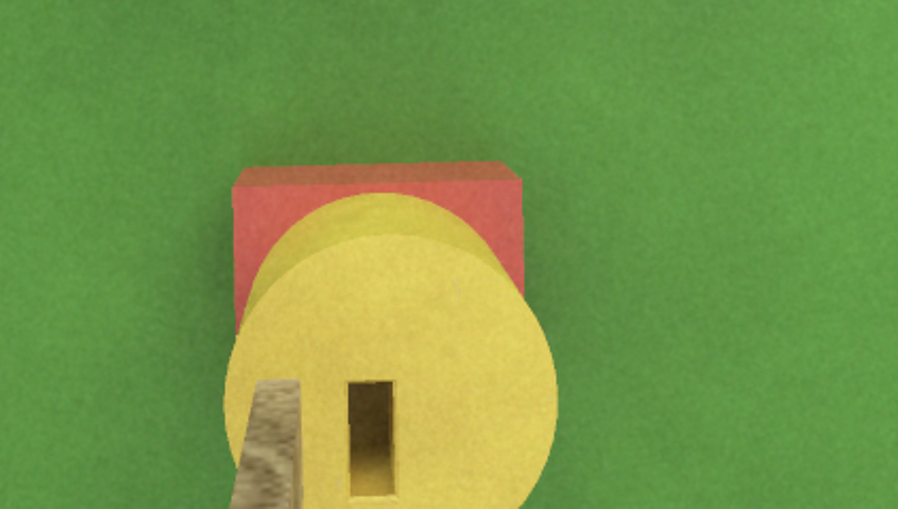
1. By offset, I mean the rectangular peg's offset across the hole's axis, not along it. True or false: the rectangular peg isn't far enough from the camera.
True
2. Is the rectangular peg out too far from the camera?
No
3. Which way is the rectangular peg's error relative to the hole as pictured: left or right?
Left
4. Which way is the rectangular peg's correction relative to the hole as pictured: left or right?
Right
